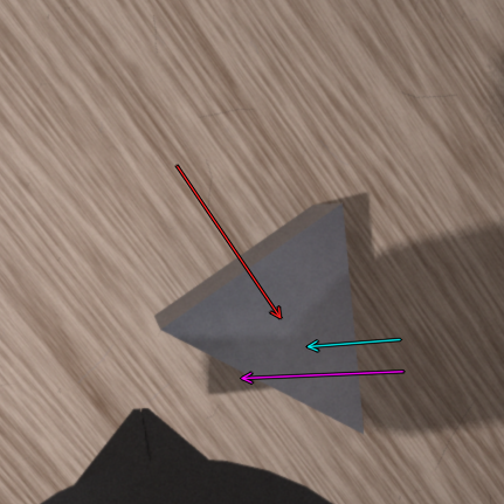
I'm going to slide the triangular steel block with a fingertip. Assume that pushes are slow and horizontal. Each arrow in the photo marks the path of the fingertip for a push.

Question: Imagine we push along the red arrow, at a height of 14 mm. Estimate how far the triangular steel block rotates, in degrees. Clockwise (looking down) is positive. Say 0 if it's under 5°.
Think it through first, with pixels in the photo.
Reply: The push goes from (177, 166) to (280, 317).
In the photo, it goes mostly down.
The center of mass is at (277, 317). Projected to the push's height, it's at (283, 321).
The push's line passes through the center of mass.
Pushing down, through the center of mass, slides it with almost no turn.
Answer: 0
